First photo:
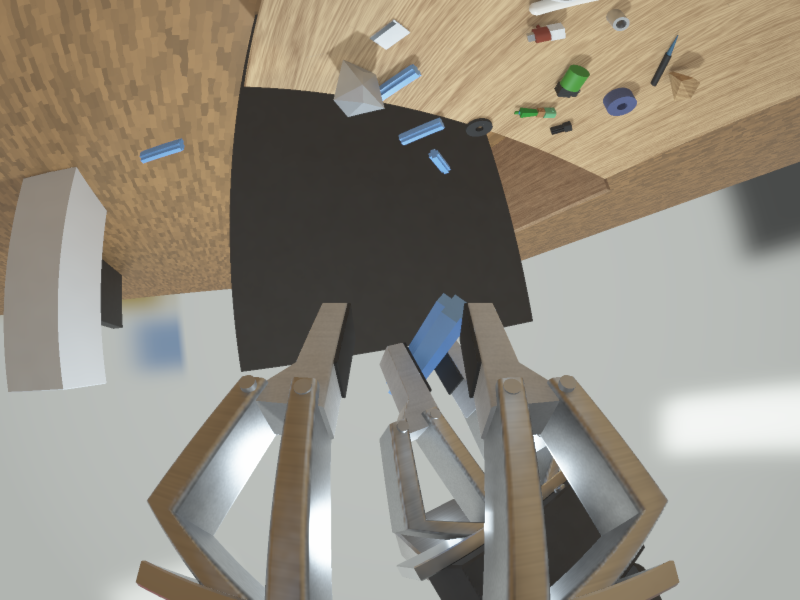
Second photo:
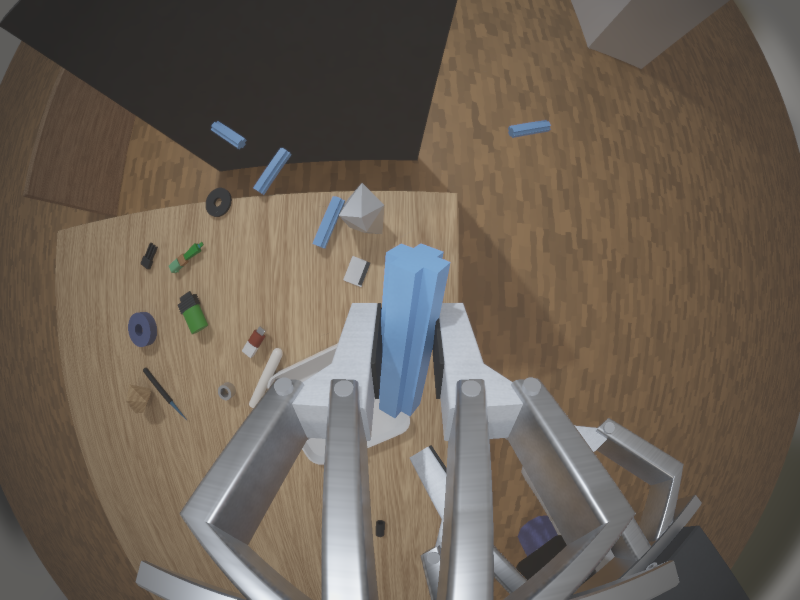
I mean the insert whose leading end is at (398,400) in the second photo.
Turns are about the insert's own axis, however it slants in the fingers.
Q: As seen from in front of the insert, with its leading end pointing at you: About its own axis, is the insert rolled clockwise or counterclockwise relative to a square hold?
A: counterclockwise
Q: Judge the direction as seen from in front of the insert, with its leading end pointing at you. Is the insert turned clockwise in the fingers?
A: no
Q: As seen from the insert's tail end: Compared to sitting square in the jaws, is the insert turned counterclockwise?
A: no
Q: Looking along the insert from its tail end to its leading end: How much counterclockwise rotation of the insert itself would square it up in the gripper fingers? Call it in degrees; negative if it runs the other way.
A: 32
